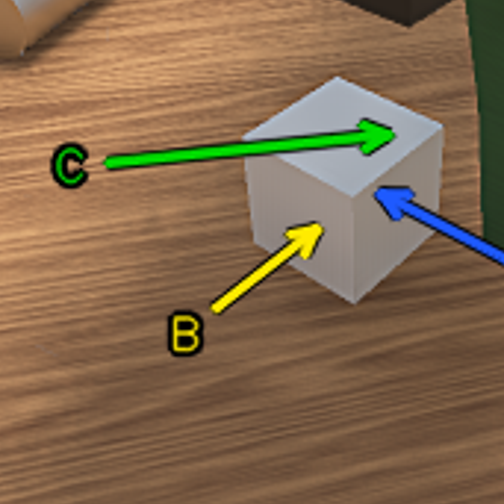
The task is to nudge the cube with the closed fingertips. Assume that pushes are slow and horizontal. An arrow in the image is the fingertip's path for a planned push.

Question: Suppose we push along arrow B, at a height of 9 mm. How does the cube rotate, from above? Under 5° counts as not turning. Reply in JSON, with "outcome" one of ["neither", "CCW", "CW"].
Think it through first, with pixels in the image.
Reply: The push goes from (215, 308) to (316, 229).
In the image, it goes mostly right.
The center of mass is at (345, 186). Projected to the push's height, it's at (345, 205).
The push's line passes through the center of mass.
Pushing right, through the center of mass, slides it with almost no turn.
Answer: {"outcome": "neither"}
